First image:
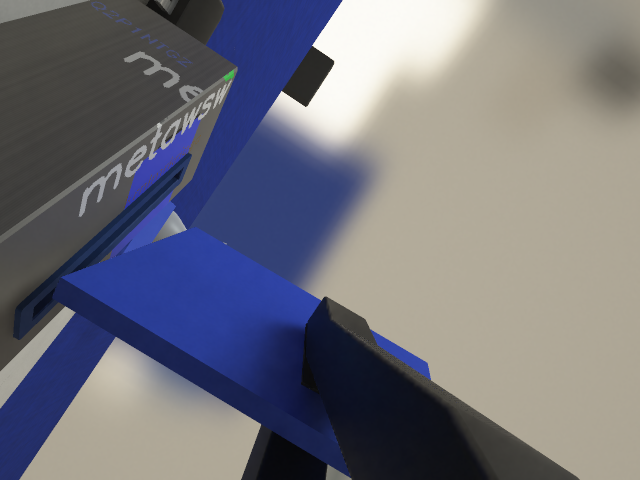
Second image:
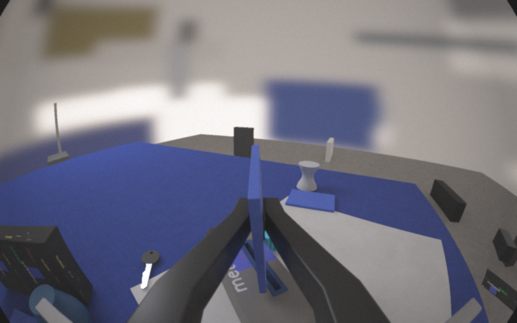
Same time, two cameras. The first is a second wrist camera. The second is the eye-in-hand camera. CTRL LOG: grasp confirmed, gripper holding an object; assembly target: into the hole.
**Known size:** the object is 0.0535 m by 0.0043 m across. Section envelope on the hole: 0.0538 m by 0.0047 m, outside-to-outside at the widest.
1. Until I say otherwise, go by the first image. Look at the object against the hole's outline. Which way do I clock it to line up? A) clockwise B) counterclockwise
B

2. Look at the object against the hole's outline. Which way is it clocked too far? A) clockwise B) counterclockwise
A

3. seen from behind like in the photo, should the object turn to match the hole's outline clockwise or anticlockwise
anticlockwise

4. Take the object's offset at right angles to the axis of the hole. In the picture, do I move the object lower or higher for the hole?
Move it higher in the picture.

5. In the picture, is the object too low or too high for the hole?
It's too low in the picture.

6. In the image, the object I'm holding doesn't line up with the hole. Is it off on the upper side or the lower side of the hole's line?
lower

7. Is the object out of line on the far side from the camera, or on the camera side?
On the camera side, 1.8 mm.

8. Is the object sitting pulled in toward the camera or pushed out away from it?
Pulled in toward the camera, 1.8 mm.

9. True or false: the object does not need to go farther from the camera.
False

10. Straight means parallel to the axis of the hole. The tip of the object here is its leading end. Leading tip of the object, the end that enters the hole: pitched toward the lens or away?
Away

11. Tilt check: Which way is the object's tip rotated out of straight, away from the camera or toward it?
The tip is rotated 9° away from the camera.
